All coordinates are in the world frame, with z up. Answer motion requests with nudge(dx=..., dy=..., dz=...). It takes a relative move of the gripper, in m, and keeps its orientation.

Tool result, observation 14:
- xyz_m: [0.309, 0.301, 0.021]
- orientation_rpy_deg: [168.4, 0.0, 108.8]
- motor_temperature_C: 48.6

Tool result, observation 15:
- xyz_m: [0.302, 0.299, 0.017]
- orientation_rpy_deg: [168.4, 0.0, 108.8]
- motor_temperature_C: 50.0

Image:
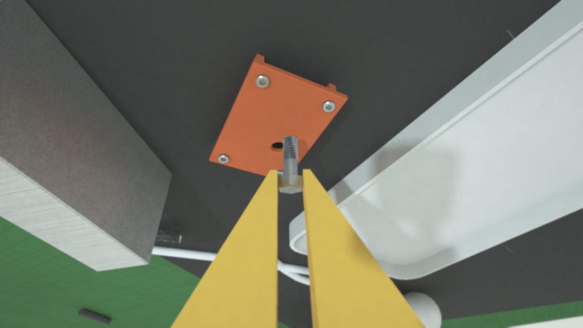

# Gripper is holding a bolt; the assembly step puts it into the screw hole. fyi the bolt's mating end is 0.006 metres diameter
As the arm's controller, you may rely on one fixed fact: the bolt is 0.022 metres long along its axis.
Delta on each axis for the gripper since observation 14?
[-0.007, -0.002, -0.004]
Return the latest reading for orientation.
[168.4, 0.0, 108.8]
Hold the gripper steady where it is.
nudge(dx=0.000, dy=0.000, dz=0.000)
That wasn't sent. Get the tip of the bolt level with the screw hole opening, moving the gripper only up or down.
nudge(dx=0.000, dy=0.000, dz=-0.008)
